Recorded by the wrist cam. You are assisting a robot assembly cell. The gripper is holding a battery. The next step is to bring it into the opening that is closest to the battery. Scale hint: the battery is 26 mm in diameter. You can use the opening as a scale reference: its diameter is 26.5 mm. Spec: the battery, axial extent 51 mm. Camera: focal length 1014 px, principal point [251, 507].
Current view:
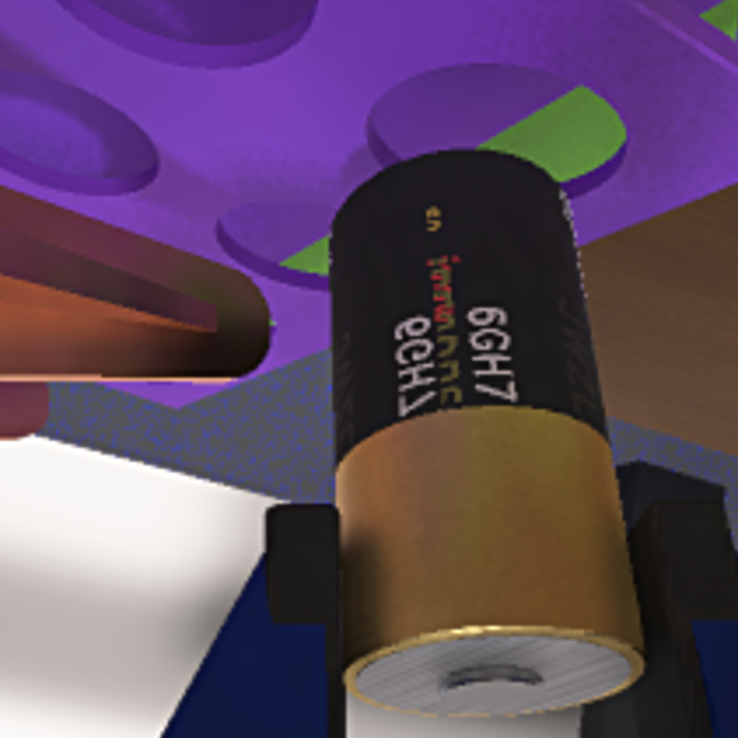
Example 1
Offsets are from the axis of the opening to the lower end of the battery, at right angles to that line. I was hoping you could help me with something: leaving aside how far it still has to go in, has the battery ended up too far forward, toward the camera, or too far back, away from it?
back
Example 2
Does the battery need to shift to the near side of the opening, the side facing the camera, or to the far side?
near
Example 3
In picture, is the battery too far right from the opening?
No
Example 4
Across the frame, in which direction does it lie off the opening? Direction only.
left
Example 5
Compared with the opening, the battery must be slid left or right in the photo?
Right
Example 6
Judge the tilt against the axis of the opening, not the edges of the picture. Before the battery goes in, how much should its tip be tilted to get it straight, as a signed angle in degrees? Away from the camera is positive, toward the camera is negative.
-15°
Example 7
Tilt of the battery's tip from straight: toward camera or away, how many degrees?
Away, 15°
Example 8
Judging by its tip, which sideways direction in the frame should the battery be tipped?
Right
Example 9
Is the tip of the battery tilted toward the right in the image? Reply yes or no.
no
